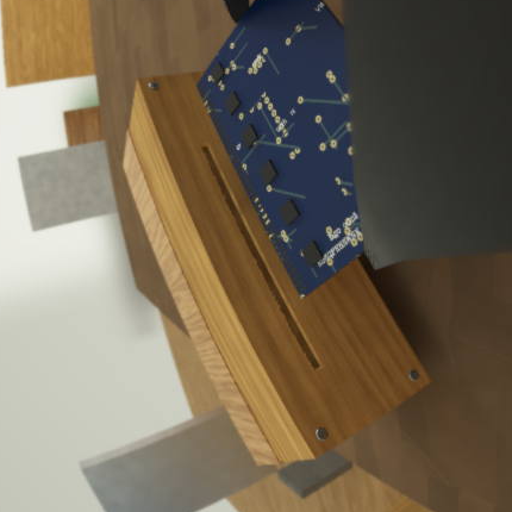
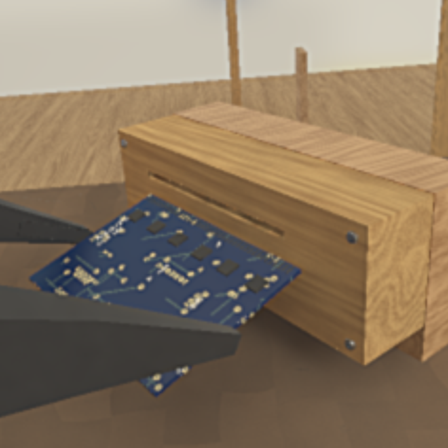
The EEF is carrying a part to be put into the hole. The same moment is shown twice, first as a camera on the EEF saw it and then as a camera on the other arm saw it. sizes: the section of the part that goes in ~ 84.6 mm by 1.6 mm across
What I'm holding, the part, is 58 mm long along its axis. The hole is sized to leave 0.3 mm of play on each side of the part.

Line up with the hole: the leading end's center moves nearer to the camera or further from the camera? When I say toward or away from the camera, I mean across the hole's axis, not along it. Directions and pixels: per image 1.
Nearer
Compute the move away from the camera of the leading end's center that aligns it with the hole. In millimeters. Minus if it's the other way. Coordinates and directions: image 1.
-13.5
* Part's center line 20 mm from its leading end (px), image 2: (173, 259)
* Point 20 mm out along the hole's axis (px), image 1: (274, 218)
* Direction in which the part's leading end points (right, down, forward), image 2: [0.73, -0.54, 0.41]
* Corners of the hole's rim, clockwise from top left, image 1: (203, 149), (209, 147), (318, 361), (313, 364)
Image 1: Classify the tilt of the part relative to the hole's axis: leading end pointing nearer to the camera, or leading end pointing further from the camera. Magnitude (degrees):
Nearer, 13 deg
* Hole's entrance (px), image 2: (207, 200)
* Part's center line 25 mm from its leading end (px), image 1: (285, 129)
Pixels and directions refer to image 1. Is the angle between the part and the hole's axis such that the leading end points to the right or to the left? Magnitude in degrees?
Left, 10 deg
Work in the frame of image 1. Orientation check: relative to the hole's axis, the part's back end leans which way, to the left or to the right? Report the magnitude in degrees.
Right, 10 deg
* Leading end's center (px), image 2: (216, 227)
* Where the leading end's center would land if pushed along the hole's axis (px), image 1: (233, 198)
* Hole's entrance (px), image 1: (254, 248)
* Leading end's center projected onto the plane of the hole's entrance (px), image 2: (239, 218)
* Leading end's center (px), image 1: (242, 180)
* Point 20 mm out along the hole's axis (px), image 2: (164, 216)
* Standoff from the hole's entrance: 10.6 mm
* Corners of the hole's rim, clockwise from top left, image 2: (150, 172), (279, 230), (279, 236), (150, 177)
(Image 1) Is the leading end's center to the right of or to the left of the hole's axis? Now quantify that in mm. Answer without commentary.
Left, 14.1 mm
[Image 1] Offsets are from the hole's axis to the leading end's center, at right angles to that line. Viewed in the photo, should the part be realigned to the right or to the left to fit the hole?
Right
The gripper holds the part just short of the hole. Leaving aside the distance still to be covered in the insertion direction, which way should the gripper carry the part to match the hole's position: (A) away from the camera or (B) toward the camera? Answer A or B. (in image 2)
A
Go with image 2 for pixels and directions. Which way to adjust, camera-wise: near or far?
Far.
